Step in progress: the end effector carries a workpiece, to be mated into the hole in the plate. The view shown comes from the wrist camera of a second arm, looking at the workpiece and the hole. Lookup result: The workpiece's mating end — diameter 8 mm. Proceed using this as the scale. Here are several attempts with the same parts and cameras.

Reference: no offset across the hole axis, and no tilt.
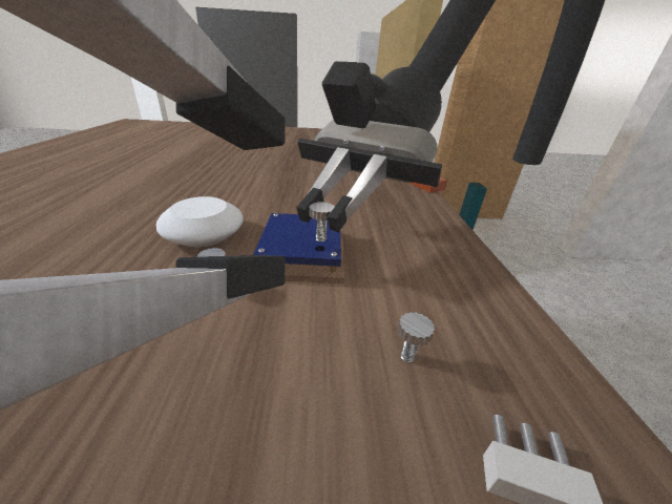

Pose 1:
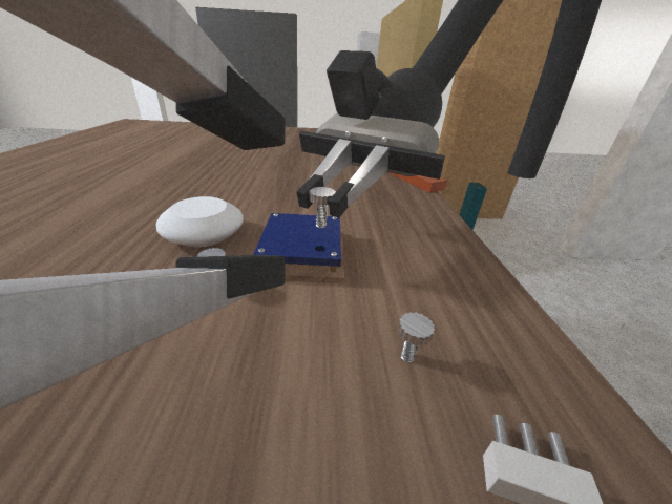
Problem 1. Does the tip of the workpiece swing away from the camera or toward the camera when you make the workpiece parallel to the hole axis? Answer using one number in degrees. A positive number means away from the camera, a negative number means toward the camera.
-0.3
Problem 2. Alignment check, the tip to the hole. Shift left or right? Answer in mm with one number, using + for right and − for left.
0
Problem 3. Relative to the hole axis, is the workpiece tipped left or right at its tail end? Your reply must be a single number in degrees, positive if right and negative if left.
0.1
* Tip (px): (321, 225)
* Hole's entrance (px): (320, 248)
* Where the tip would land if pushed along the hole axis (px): (320, 248)
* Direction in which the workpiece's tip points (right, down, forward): [-0.05, 0.84, 0.53]

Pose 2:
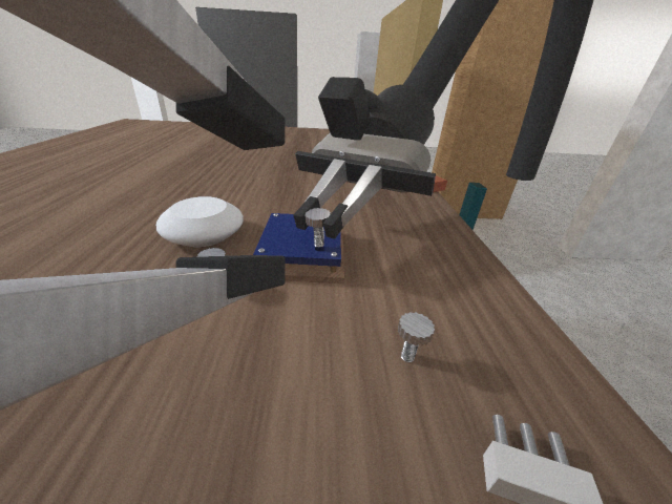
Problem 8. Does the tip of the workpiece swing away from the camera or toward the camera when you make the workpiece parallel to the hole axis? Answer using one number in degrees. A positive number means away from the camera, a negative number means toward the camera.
-2.8
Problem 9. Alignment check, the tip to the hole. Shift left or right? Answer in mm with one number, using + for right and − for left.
1
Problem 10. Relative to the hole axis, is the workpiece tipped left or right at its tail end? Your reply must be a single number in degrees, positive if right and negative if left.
-4.0
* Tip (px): (319, 244)
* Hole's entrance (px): (320, 248)
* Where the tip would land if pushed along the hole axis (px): (319, 247)
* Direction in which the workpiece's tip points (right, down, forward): [0.02, 0.82, 0.57]

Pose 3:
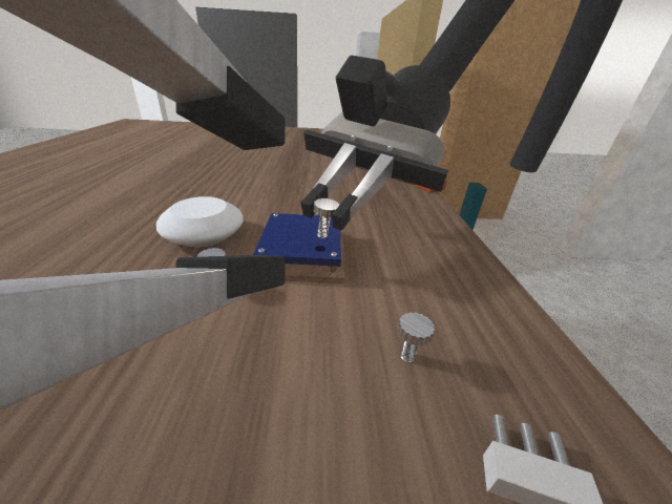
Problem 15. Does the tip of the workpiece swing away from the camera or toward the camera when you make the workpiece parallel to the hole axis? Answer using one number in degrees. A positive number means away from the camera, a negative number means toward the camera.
-2.5
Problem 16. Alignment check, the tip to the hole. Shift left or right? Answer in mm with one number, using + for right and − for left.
-1
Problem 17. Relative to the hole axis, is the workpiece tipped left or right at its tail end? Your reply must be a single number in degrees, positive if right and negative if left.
4.7
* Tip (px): (322, 235)
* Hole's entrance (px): (320, 248)
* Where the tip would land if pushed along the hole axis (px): (322, 247)
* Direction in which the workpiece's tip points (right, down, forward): [-0.13, 0.82, 0.56]

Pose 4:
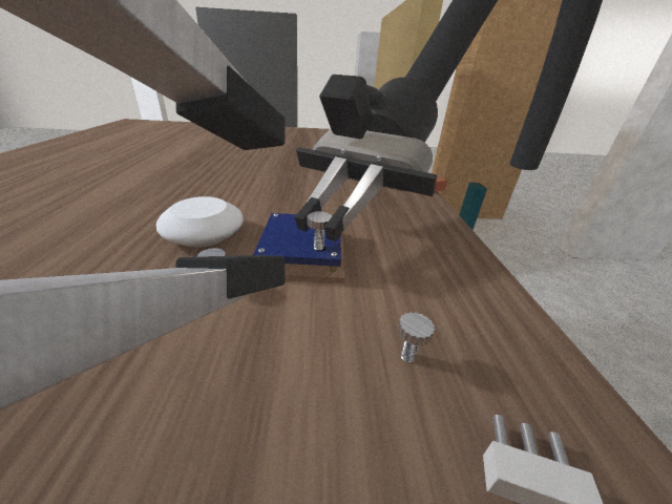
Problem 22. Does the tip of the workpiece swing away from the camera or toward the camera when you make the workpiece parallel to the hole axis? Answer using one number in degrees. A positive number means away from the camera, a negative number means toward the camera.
-0.2
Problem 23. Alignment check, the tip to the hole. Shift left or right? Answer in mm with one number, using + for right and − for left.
1
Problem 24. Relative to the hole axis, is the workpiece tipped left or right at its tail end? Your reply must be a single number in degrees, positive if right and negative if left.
-0.2
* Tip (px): (318, 247)
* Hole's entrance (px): (320, 248)
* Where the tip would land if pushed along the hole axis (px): (318, 247)
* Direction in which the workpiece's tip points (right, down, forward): [-0.05, 0.85, 0.53]

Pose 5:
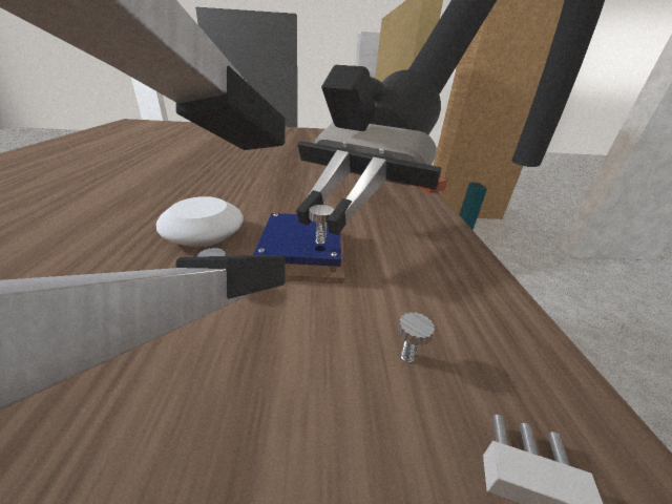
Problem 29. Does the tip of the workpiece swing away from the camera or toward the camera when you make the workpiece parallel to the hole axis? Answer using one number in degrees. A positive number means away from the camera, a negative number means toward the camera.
-0.1
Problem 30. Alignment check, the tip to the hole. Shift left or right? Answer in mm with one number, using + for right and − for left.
0
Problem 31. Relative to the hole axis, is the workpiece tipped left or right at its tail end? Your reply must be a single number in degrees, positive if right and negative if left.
-0.2
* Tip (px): (320, 241)
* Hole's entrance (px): (320, 248)
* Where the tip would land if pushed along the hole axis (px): (320, 248)
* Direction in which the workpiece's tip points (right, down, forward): [-0.05, 0.85, 0.53]

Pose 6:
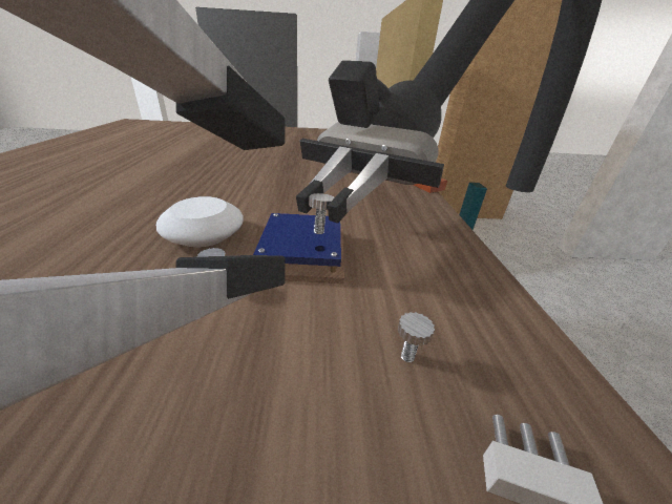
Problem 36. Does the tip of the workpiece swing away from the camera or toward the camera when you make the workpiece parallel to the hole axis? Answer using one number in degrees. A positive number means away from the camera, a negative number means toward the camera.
6.1
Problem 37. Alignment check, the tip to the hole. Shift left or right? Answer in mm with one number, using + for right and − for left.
2
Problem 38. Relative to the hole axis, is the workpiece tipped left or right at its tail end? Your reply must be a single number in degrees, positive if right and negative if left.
3.4
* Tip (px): (318, 232)
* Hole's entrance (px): (320, 248)
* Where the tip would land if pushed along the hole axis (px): (318, 251)
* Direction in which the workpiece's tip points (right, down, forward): [-0.11, 0.90, 0.43]
